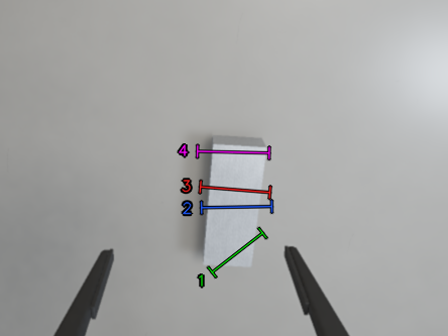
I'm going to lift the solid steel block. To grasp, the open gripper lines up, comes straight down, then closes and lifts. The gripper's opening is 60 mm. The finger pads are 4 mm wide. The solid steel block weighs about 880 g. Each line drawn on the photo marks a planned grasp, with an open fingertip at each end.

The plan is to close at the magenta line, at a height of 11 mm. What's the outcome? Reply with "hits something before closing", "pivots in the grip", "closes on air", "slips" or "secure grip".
pivots in the grip
